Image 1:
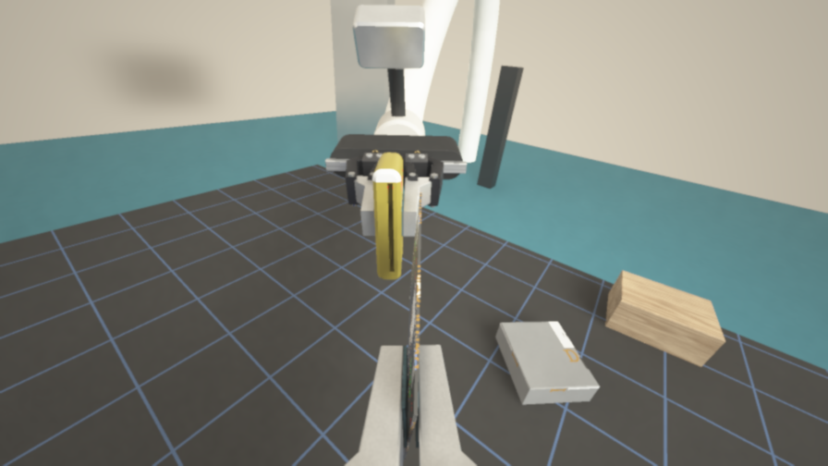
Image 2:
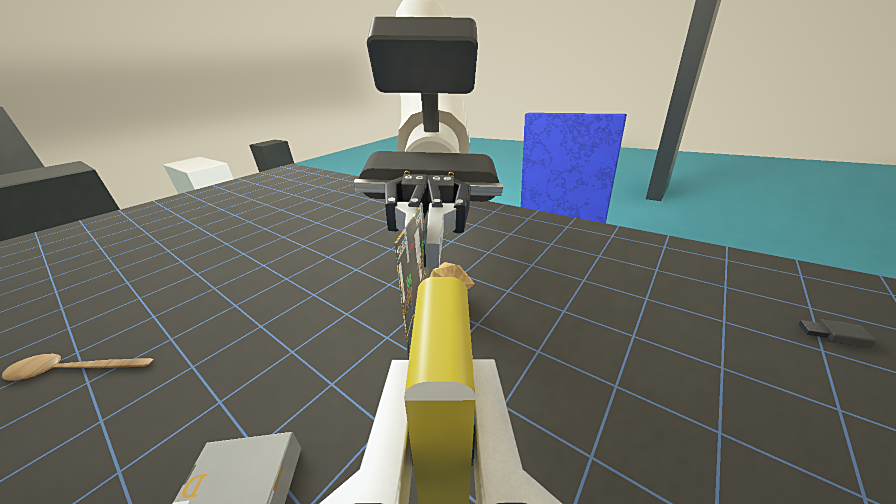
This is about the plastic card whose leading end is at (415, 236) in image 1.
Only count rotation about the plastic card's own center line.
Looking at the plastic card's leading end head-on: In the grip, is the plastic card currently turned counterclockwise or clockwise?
counterclockwise
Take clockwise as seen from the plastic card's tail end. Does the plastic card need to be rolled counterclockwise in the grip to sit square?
yes
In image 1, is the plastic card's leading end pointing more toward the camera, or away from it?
away
